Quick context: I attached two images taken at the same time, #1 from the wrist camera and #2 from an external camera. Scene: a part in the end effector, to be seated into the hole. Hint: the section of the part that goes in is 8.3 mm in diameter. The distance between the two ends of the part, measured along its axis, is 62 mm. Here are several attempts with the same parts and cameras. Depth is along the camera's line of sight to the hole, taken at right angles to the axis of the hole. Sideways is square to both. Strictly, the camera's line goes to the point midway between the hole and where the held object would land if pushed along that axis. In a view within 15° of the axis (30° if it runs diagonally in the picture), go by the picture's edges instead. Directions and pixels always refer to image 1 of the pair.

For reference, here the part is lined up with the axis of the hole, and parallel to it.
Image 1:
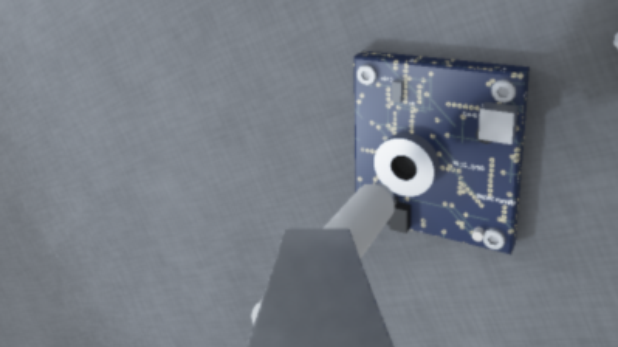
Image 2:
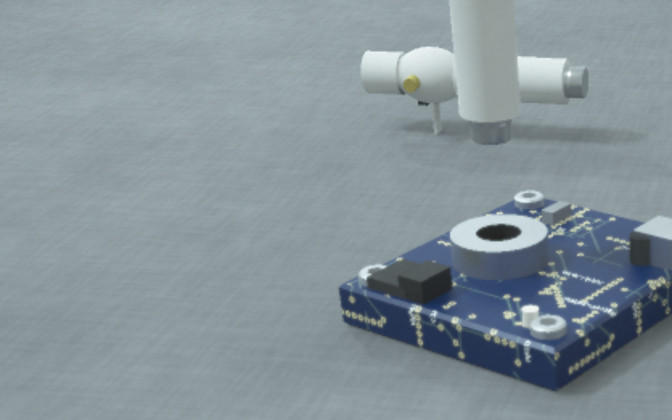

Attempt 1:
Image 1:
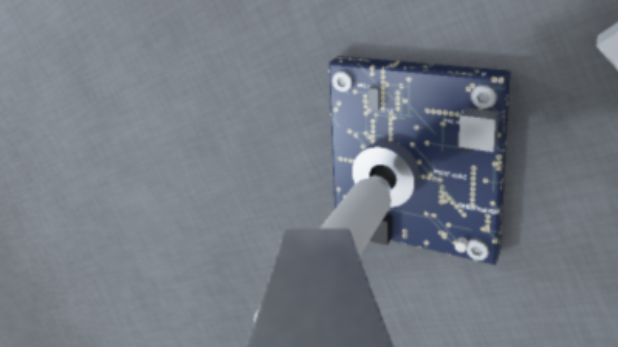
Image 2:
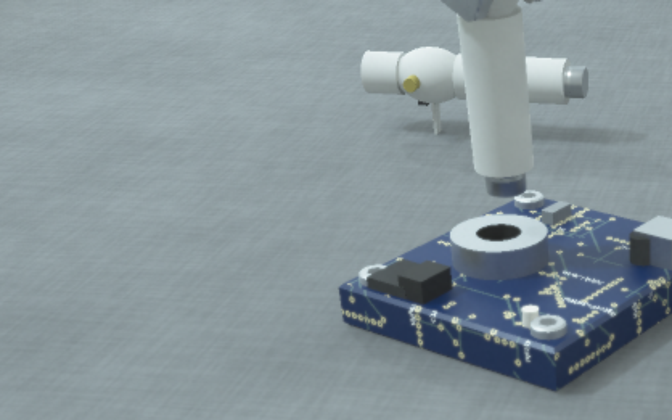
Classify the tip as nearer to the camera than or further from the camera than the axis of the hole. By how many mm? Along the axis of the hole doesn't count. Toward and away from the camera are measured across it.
nearer, 2.1 mm
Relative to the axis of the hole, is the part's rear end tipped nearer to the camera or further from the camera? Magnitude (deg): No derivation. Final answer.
further, 2 deg
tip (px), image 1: (378, 187)
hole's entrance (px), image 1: (382, 177)

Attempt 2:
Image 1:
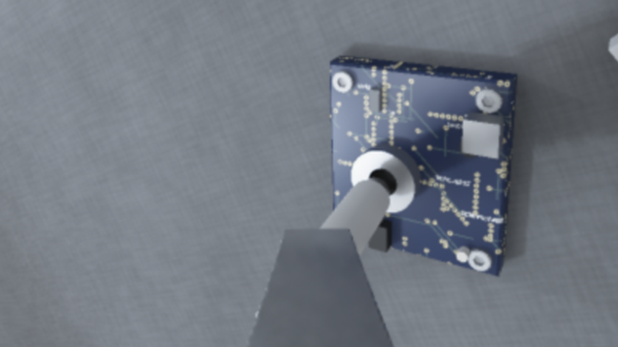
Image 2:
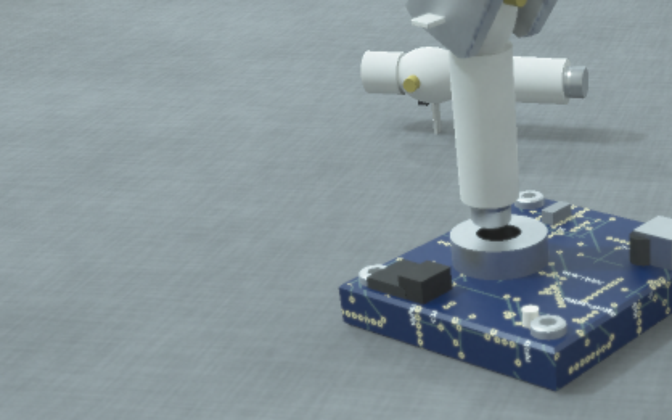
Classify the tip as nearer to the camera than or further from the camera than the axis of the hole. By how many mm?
further, 1.3 mm
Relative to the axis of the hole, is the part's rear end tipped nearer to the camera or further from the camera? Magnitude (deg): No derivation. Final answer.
0 deg
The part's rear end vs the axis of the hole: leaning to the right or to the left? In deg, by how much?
right, 3 deg
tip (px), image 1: (376, 189)
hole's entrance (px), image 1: (382, 182)

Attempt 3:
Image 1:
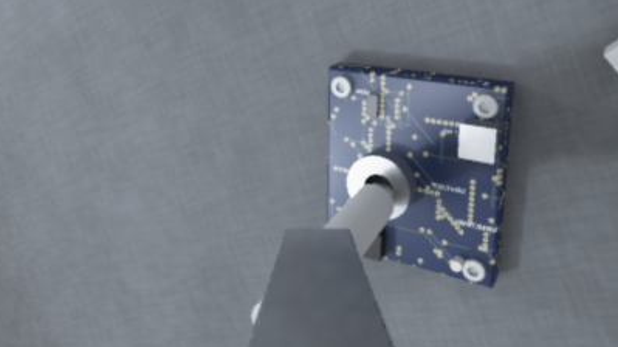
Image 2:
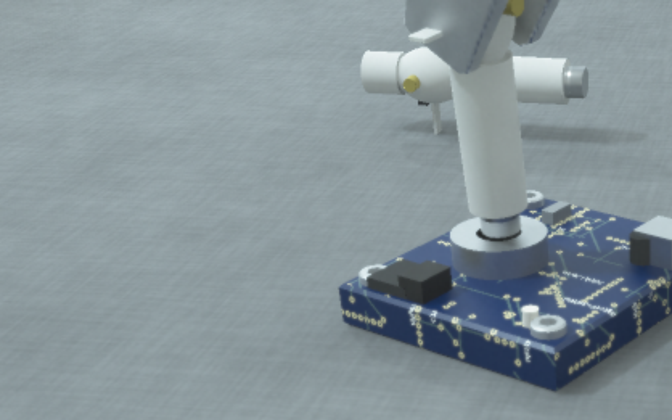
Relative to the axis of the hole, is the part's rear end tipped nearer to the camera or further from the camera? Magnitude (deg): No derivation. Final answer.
further, 3 deg
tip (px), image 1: (381, 194)
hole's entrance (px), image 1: (377, 188)

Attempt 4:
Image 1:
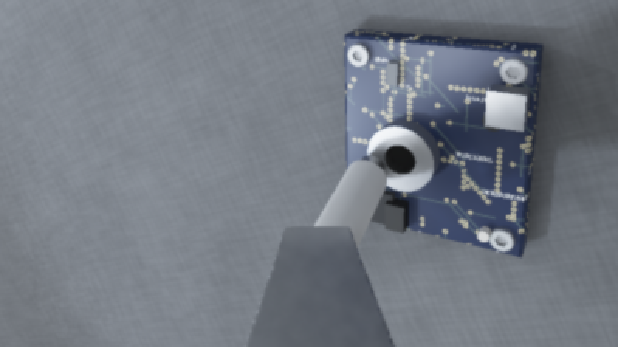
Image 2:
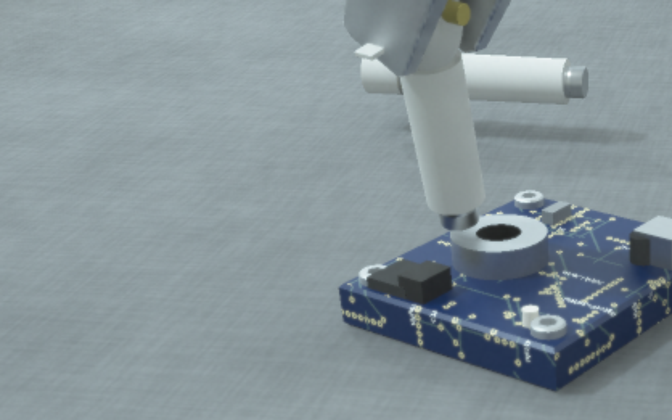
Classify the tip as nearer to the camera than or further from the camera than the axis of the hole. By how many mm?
further, 6.9 mm
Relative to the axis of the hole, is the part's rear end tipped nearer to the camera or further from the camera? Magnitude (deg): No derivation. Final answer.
further, 7 deg
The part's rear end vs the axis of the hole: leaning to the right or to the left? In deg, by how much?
right, 10 deg
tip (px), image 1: (372, 166)
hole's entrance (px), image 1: (399, 159)

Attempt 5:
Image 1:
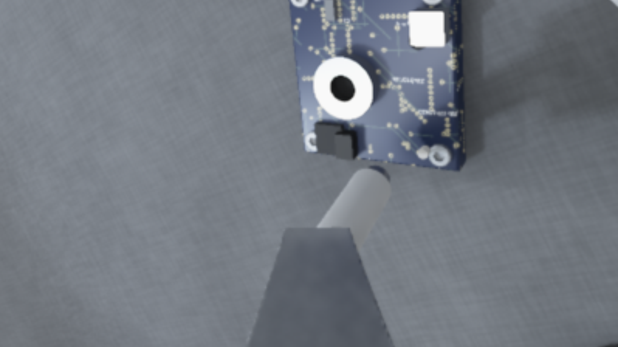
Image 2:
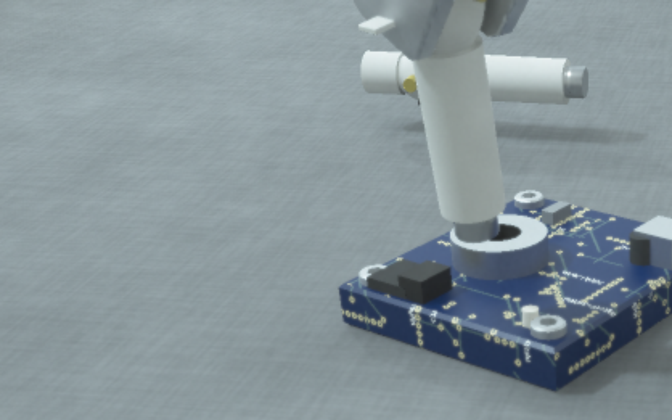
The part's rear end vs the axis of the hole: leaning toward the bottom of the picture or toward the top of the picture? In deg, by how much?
down, 6 deg
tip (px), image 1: (377, 176)
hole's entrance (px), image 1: (342, 88)
